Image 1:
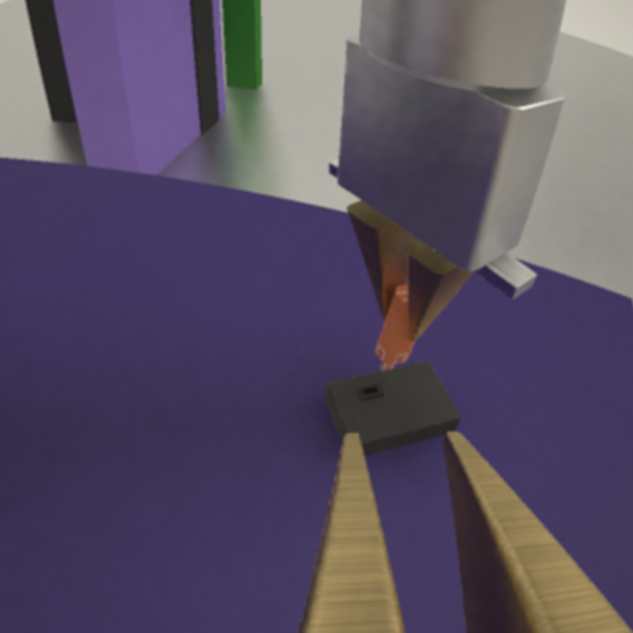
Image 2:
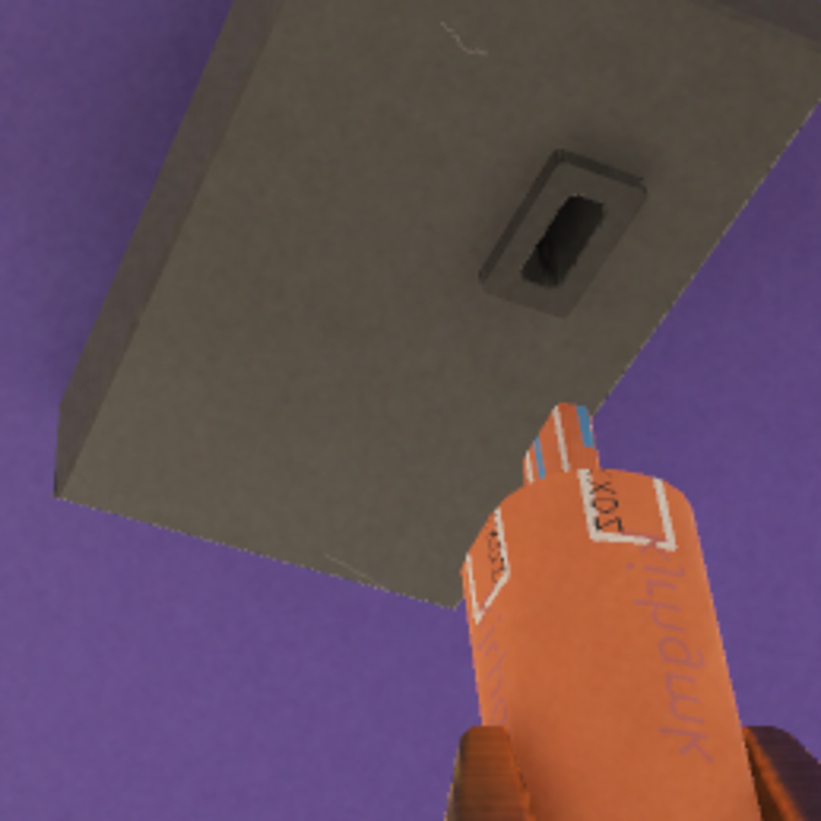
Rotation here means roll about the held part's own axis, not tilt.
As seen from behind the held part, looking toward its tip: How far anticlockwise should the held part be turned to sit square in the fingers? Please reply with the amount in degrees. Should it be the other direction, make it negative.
13

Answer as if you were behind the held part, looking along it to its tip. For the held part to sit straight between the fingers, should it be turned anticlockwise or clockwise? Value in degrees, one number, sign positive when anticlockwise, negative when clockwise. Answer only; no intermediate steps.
13
